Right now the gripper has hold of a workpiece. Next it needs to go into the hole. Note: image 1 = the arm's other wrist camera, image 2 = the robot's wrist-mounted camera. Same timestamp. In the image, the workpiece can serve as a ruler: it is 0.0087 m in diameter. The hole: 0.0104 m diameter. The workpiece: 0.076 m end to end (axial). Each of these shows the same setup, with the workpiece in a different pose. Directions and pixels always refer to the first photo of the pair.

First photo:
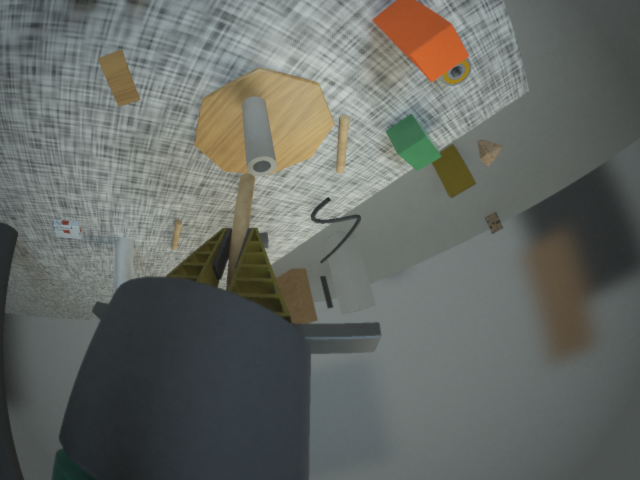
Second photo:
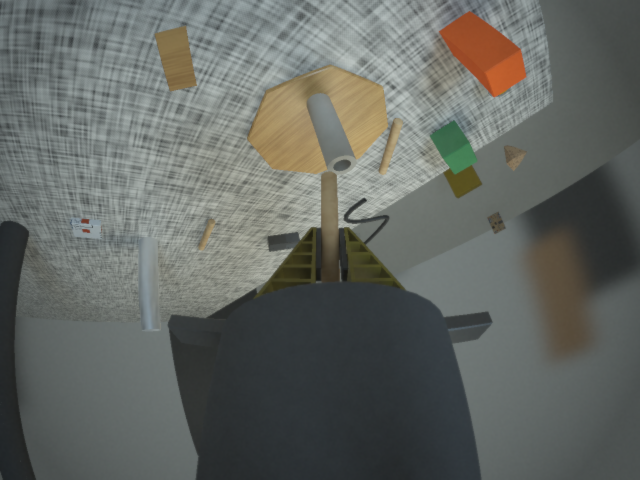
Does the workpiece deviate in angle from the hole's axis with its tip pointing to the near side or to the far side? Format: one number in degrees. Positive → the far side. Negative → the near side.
-3
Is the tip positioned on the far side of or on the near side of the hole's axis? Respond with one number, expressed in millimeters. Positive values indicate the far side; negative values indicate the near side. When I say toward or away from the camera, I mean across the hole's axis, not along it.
+1.8
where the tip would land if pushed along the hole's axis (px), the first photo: [247, 170]
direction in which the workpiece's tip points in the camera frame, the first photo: [0.00, -0.94, 0.34]

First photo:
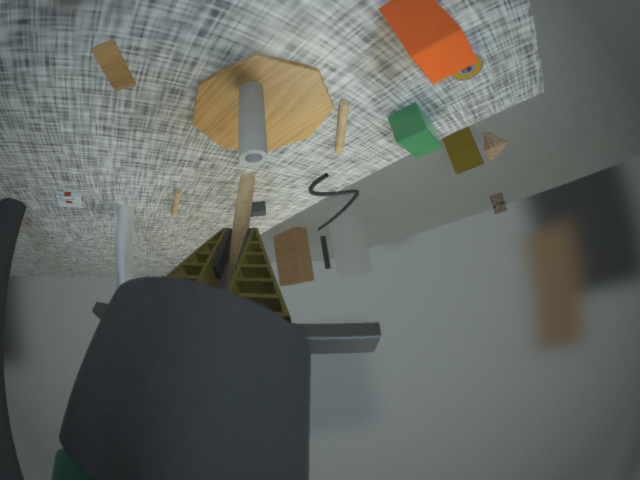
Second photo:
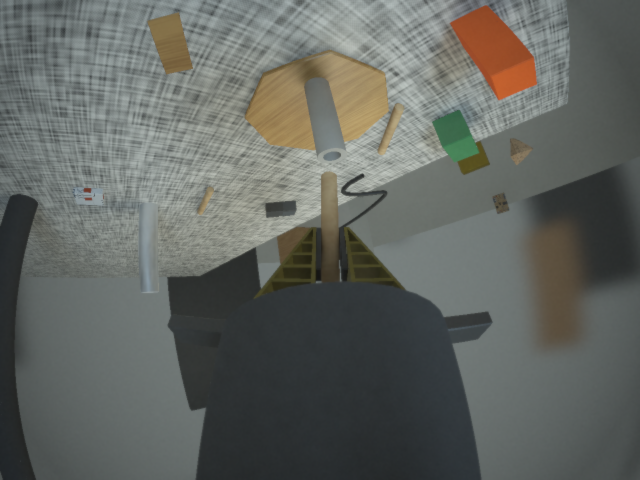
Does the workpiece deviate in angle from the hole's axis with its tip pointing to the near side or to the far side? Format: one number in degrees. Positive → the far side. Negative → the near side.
+6
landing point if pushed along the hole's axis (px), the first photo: [247, 159]
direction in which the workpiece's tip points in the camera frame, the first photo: [0.00, -0.94, 0.34]

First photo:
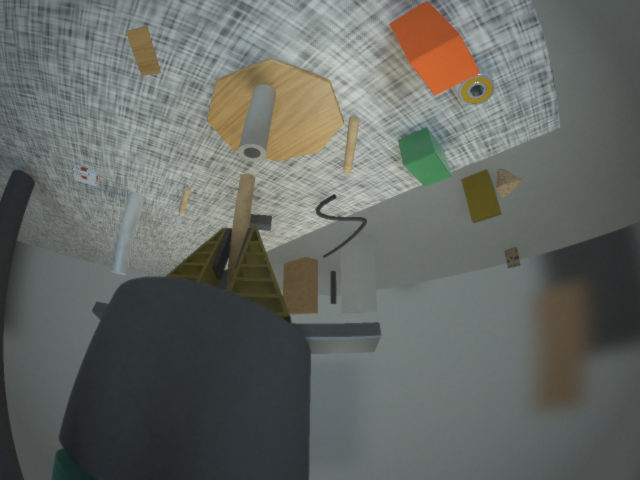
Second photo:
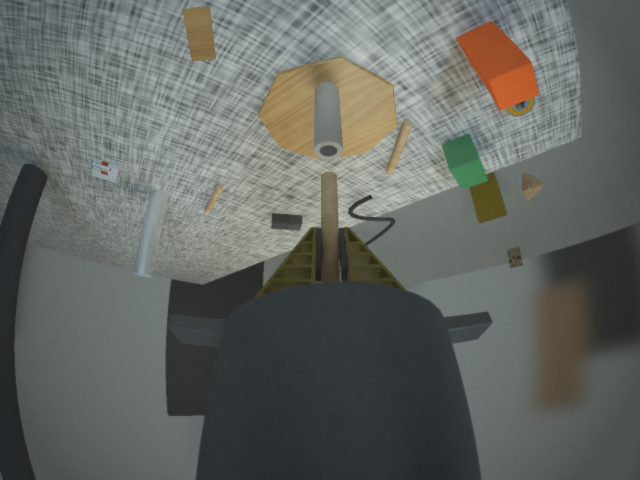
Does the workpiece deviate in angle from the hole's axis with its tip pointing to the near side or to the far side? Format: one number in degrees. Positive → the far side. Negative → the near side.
0
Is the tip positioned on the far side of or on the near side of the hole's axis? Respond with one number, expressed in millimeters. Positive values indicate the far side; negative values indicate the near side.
0.0
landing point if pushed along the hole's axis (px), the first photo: [252, 153]
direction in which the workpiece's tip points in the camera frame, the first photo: [0.00, -0.94, 0.34]
